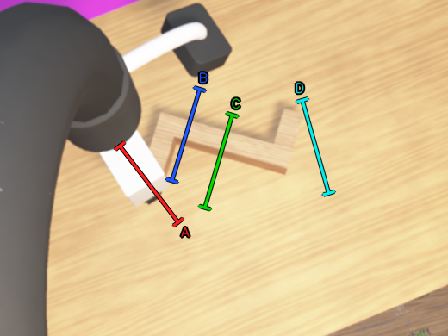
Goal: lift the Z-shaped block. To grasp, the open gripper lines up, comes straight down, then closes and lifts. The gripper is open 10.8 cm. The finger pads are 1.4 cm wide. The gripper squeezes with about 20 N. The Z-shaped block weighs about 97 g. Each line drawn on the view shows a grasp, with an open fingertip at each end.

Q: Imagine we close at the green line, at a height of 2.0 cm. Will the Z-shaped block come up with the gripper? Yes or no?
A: Yes
